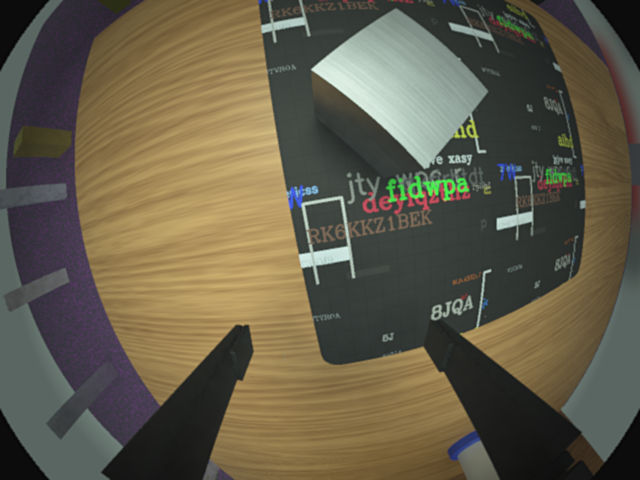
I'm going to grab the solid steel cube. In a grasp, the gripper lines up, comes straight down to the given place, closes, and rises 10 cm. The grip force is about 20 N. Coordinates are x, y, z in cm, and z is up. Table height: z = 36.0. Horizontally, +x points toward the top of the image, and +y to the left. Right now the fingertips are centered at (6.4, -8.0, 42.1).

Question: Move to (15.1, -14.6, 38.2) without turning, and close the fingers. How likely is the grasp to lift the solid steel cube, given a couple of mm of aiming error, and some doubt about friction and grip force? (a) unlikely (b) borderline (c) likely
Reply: a

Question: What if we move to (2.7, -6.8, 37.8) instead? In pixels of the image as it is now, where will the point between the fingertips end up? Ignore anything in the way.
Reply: (316, 345)

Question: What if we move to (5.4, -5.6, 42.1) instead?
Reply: (288, 355)

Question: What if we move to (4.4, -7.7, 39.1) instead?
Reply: (331, 337)

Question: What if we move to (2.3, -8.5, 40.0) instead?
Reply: (343, 370)

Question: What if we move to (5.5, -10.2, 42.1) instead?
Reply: (384, 351)

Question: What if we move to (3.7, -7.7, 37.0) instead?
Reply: (328, 326)

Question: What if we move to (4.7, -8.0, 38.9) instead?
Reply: (336, 330)

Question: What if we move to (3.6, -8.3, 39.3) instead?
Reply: (340, 348)
